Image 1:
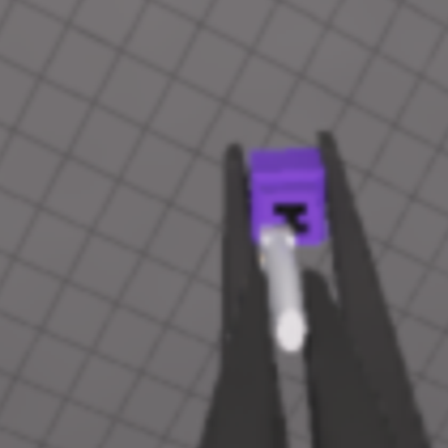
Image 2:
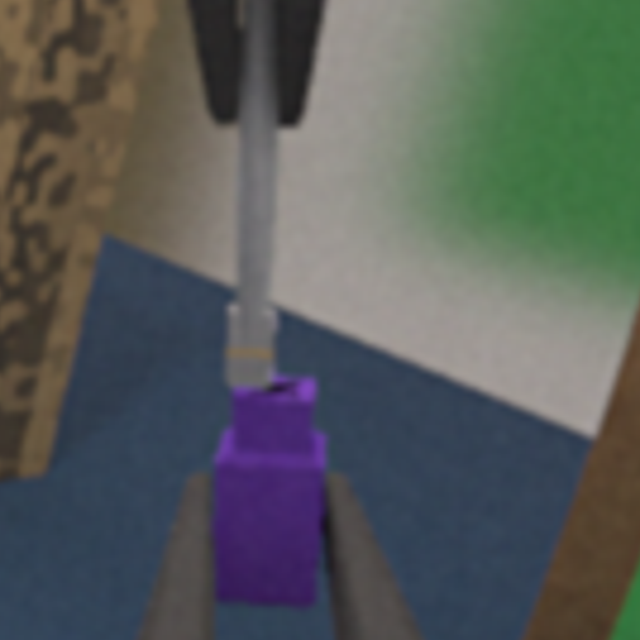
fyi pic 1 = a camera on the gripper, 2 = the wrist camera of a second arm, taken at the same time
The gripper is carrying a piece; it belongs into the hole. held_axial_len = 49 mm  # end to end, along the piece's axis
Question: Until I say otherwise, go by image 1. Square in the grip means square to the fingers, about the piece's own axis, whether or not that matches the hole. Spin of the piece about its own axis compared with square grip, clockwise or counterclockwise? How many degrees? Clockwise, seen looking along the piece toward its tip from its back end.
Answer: Unclear from this view: somewhere between 10° clockwise and 26° counterclockwise. A closer look or another angle would help.

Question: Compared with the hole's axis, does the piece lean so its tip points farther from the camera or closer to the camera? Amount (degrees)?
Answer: farther, 5°
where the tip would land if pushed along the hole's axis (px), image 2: [250, 394]

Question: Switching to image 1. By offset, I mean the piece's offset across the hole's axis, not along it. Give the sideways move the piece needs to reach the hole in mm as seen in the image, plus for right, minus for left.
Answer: +2.9 mm

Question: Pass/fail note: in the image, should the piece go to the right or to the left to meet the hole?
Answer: To the right
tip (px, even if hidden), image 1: [275, 240]
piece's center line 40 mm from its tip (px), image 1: [287, 309]
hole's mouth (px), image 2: [274, 388]
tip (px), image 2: [250, 384]
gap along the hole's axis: 1.1 mm
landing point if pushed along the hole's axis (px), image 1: [275, 238]
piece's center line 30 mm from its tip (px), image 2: [259, 103]
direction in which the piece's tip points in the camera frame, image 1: [0.01, -0.13, 0.99]

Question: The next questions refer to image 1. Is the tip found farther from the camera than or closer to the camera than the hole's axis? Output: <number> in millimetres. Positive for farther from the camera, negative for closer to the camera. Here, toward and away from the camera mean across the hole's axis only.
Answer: +2.7

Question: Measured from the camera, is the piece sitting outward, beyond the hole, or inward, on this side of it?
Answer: Outward

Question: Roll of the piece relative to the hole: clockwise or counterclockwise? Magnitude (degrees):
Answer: Hard to tell from this view: probably between 6° clockwise and 30° counterclockwise. A closer look or another angle would help.
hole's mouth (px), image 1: [291, 219]
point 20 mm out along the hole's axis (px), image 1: [298, 260]
